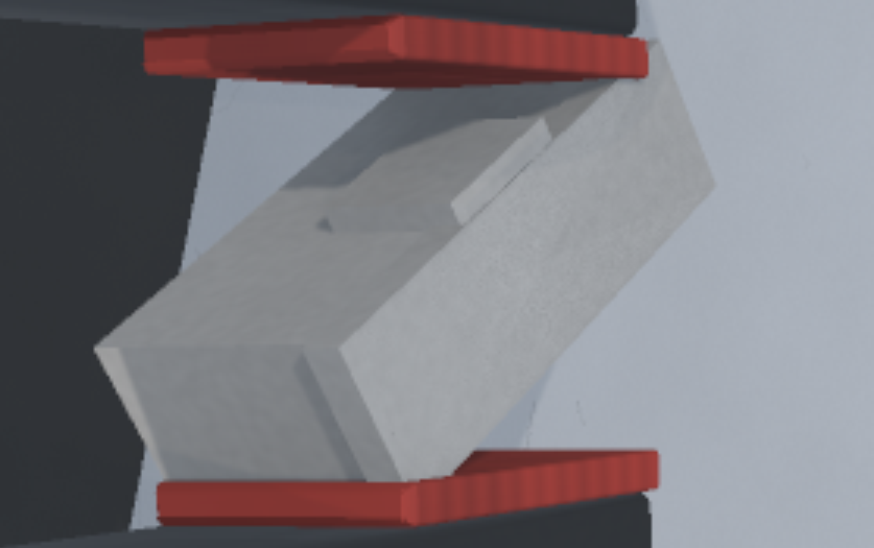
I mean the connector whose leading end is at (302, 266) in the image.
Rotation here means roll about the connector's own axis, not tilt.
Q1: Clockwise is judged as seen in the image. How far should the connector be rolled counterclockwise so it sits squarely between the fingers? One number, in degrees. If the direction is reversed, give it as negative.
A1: -32
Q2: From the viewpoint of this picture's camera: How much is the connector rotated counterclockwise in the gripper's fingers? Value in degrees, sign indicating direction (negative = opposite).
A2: 32
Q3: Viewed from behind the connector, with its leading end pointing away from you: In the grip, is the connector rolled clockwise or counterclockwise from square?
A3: Counterclockwise
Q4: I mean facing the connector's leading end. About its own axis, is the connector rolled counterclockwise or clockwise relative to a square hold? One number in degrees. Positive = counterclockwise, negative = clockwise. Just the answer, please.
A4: -32
